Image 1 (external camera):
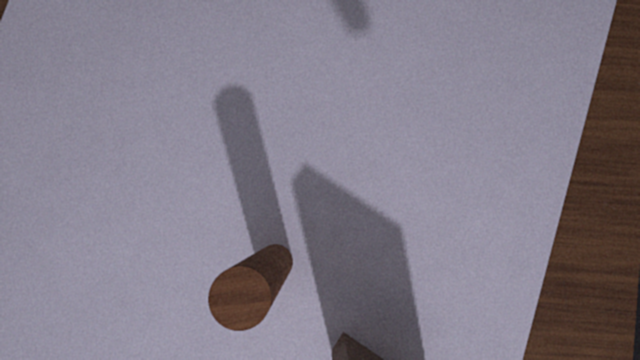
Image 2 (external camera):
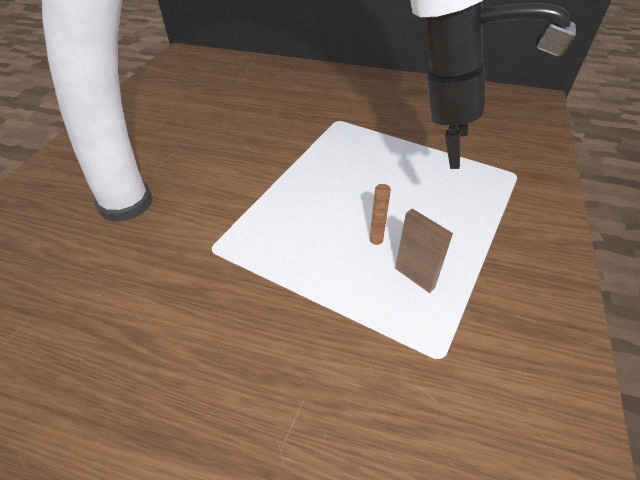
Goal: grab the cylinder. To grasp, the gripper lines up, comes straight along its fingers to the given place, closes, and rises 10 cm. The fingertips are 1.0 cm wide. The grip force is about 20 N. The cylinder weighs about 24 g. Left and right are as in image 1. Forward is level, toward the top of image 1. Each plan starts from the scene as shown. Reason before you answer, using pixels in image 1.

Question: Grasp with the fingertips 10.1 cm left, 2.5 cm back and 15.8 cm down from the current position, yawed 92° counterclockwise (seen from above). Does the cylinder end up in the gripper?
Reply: Open fingertips: (192, 283) and (304, 296)
Their height above the table: 1.7 cm
Way in: the body of the gripper hits the cylinder at (233, 330).
Answer: No.

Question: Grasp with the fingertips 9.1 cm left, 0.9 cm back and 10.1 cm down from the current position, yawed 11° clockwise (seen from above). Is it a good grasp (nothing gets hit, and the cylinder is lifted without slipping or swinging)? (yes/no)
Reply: Open fingertips: (223, 351) and (274, 207)
Their height above the table: 7.4 cm
Way in: clear.
The fingers overlap it by 3.2 cm from their tips.
Width at the pads: 2.1 cm
Once gripped, the pads press on it head-on.
Weight: about 24 g
Center of mass: (262, 275)
The pads can hold that.
Answer: yes
